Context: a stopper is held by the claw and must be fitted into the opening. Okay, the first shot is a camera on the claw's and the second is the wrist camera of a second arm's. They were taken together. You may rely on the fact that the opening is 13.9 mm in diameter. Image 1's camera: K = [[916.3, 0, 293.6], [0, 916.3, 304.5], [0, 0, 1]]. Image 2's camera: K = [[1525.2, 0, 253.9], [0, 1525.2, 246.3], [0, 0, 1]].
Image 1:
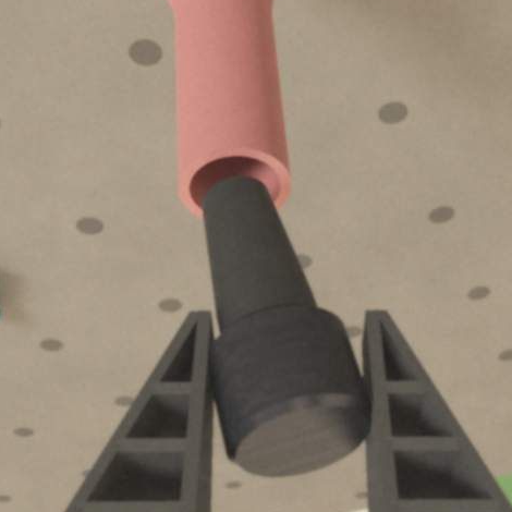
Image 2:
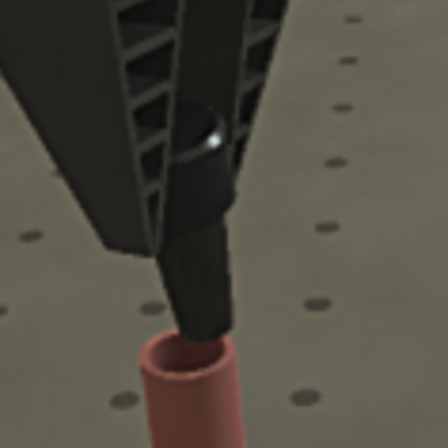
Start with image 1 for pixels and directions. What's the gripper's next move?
Tilt the stopper's back end 9 degrees to the left, pivoting on its leading end. Shift the stopper 4.6 mm away from the viewer. Then guide it straight in.

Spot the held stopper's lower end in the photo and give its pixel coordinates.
(235, 200)

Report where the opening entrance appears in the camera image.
(235, 188)

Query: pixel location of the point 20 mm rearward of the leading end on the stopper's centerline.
(266, 310)

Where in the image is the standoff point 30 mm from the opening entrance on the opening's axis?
(246, 356)

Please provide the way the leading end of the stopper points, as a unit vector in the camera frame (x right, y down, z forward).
[-0.24, -0.78, 0.58]

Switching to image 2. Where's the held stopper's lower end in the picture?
(206, 324)

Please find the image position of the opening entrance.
(187, 351)

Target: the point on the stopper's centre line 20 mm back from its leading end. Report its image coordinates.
(187, 230)

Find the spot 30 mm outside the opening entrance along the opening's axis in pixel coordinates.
(168, 198)

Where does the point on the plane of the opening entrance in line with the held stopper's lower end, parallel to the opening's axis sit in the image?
(209, 356)

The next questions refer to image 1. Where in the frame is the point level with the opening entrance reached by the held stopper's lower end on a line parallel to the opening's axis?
(233, 167)
